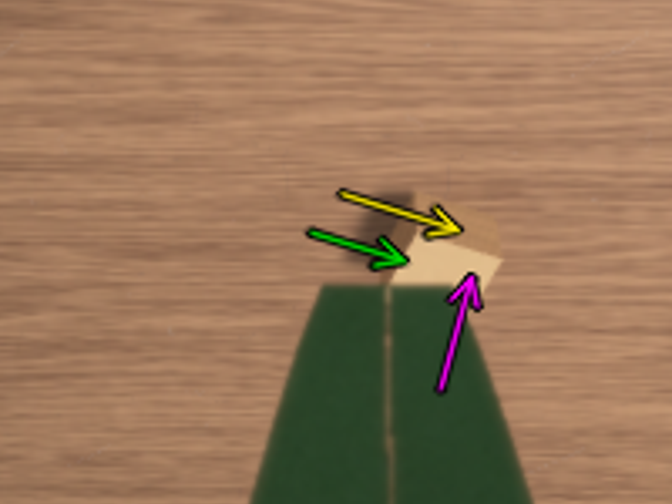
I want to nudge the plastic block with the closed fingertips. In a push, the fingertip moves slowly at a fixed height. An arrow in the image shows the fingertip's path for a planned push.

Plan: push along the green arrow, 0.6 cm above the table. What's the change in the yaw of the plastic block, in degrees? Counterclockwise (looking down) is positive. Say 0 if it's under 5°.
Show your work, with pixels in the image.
The push goes from [311, 232] to [403, 260].
In the image, it goes mostly right.
The center of mass is at [438, 258]. Projected to the push's height, it's at [438, 252].
The push's line passes below the center of mass.
Pushing right, below the center of mass, turns it counterclockwise.
Answer: 23
